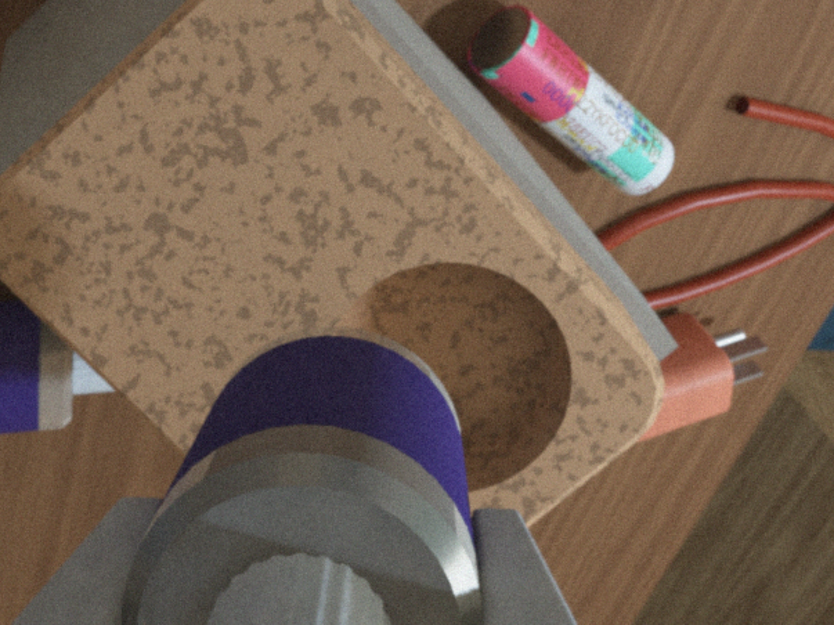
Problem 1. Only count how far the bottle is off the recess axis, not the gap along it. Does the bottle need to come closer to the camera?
No.
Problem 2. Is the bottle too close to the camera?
Yes.
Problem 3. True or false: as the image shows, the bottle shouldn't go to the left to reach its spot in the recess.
True
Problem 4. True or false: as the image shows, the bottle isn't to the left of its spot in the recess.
False
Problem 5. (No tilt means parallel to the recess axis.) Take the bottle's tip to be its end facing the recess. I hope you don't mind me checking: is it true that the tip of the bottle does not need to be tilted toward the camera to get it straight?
No
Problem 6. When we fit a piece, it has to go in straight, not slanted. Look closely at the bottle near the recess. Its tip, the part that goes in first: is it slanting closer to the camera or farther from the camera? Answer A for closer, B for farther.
B
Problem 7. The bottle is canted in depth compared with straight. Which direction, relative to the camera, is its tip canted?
Away from the camera
